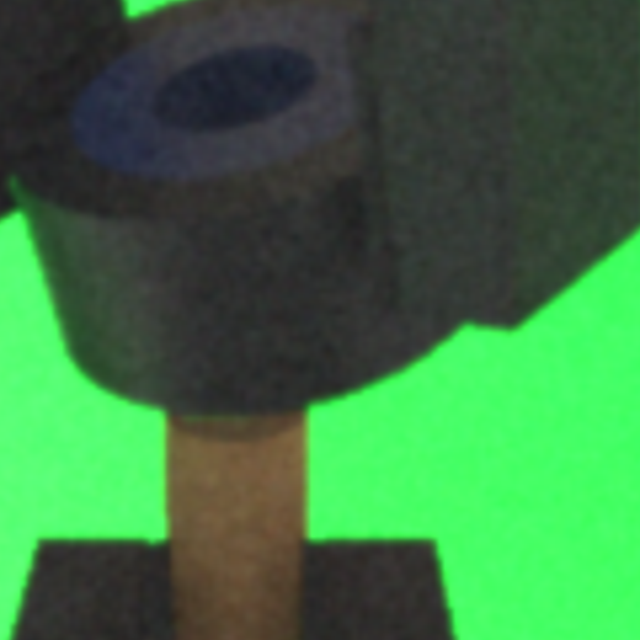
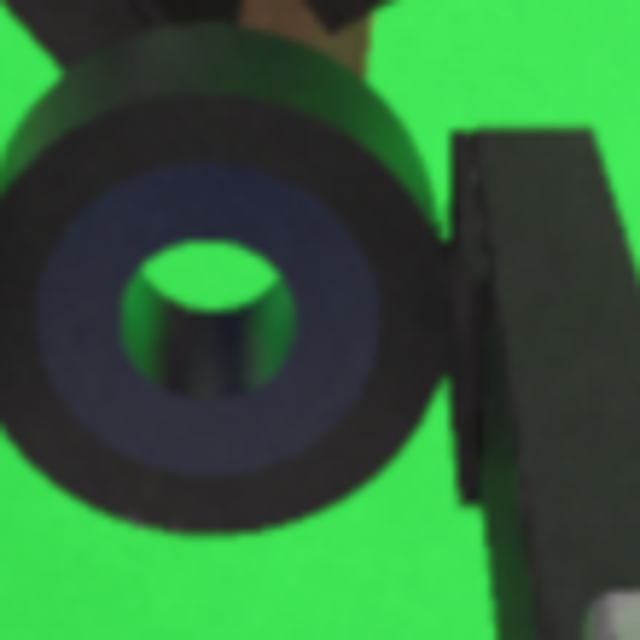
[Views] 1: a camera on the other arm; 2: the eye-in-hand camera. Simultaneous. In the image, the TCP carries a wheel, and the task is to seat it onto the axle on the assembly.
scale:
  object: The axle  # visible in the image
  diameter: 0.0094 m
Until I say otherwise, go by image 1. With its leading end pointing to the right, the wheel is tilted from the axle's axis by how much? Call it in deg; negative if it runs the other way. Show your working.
Leading end at (285, 286)
10 mm back along its center line: (249, 147)
If it were straight, that would be at (285, 133)
The difference has a component of 35.6 px to the left
At about 16.91 px/mm, that's 35.6 / 16.91 = 2.1 mm
Its back end leans asin(2.1 / 10) = 12° that way, so its leading end points to the right
So: 12
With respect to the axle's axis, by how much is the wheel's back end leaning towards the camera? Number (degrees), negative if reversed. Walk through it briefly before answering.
If it were straight, the wheel would be seen about 66° from end-on
It's seen about 58° from end-on
Its back end leans 66 - 58 = 8° nearer to the camera, so its leading end points further from the camera
So: 8
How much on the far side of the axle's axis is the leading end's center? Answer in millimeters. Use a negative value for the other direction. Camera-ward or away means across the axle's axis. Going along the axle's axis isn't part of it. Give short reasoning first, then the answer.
Image 1: leading end at (285, 286), axle at (235, 407)
Image 2: leading end at (212, 235), axle at (286, 155)
Let g be the gap along the axis, d the offset away from image 1's camera, and s the offset to the right in image 1
s ≈ 3.1 mm
In image 1 it looks 7.3 mm out along the axis: 0.89 g + 0.46 d - 0.01 s = 7.3
In image 2 it looks -3.8 mm across the axis (right is positive): 0.68 d - 0.74 s = -3.8
Solving: g = 9.4 mm, d = -2.2 mm
So: -2.2
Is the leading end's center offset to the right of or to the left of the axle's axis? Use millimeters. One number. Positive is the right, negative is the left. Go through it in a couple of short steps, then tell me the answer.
Leading end at (285, 286), axle at (235, 407)
Gap along the axis ≈ 9.4 mm
Pushed straight on, it lands at (285, 423)
Its miss has a component of 49.8 px to the right
Scale that way ≈ 15.94 px/mm
Offset = 49.8 / 15.94 = 3.1 mm
So: 3.1
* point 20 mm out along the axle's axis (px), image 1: (232, 111)
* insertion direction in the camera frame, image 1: [0.00, 0.95, 0.30]
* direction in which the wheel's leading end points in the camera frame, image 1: [0.21, 0.88, 0.43]
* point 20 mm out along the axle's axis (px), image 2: (258, 340)
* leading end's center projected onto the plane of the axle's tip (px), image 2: (227, 152)
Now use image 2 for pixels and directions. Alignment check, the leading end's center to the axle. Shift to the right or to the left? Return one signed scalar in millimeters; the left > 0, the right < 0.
-3.8
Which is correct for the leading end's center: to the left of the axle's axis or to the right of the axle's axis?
left
